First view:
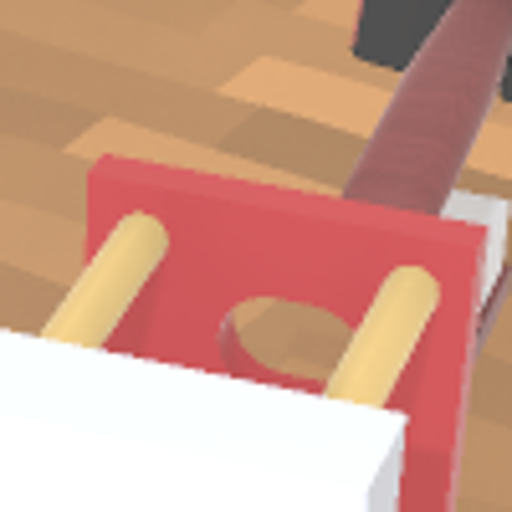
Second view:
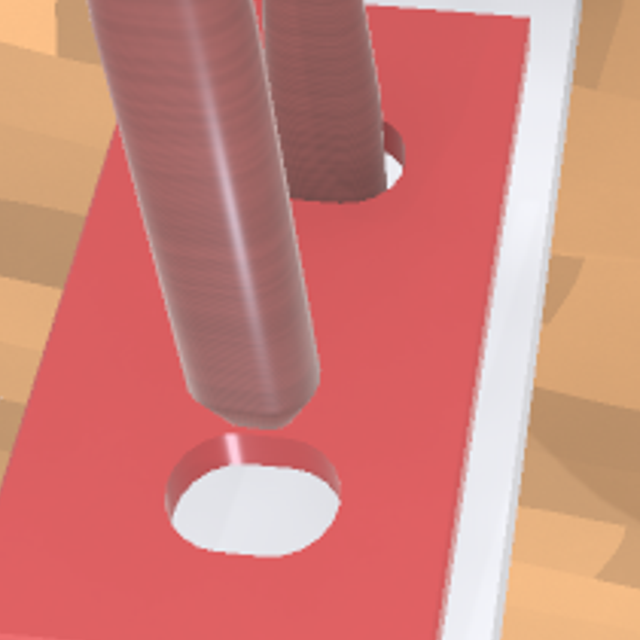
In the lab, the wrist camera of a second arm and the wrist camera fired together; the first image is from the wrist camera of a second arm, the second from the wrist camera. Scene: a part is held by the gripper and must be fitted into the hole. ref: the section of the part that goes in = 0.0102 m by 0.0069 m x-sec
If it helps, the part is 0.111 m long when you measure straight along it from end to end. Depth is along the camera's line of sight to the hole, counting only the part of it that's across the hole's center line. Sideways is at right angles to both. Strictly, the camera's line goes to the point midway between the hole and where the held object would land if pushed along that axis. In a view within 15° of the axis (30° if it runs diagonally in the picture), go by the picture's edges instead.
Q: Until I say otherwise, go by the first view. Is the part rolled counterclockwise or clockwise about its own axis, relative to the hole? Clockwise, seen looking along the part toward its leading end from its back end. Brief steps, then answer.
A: Across its leading end, its midline runs from (322, 275) to (384, 283)
Matched to the hole, that would run from (322, 274) to (384, 285)
So it's rolled about 3° clockwise
Answer: clockwise

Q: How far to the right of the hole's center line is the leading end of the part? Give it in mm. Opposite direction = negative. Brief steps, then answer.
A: Leading end at (353, 279), hole at (304, 327)
Gap along the axis ≈ 11.6 mm
Pushed straight in, it lands at (319, 338)
Its miss has a component of 17.9 px right
Scale that way ≈ 10.71 px/mm
Offset = 17.9 / 10.71 = 1.7 mm
Answer: 1.7

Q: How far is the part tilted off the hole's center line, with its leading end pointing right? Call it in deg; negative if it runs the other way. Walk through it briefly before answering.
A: Leading end at (353, 279)
50 mm back along its center line: (464, 57)
If it were straight, that would be at (479, 59)
The difference has a component of 14.5 px left
At about 9.19 px/mm, that's 14.5 / 9.19 = 1.6 mm
Its back end leans asin(1.6 / 50) = 2° that way, so its leading end points right
Answer: 2

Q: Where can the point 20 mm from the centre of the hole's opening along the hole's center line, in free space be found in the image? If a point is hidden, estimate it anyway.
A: (363, 228)

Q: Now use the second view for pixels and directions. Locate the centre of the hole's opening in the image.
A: (252, 493)

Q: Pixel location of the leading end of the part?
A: (259, 405)

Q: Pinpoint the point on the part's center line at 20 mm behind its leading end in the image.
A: (223, 241)

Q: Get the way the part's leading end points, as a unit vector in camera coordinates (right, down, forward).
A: [0.05, 0.68, 0.73]

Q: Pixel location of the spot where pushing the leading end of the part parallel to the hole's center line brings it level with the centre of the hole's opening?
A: (273, 486)
